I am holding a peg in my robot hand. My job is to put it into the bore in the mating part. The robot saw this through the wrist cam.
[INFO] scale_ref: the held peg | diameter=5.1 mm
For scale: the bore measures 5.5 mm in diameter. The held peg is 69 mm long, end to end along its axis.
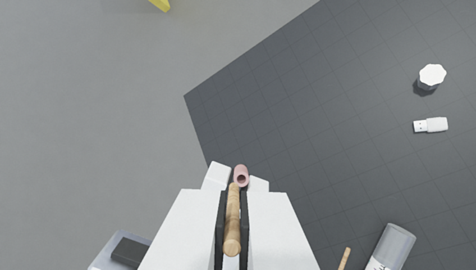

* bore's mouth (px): (241, 179)
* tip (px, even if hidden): (234, 186)
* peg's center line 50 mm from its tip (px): (232, 223)
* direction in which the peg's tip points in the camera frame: [-0.01, -0.06, 1.00]
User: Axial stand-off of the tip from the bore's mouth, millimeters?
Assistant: Unclear when looking along the axis: roughly 0 to 13 mm. A look from the side would help.
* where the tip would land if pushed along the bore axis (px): (234, 182)
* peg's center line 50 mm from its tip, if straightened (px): (232, 223)
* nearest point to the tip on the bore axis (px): (241, 183)
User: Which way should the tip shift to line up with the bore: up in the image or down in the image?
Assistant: up
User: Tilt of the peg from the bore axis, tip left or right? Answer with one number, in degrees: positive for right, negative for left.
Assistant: 0
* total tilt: 0°
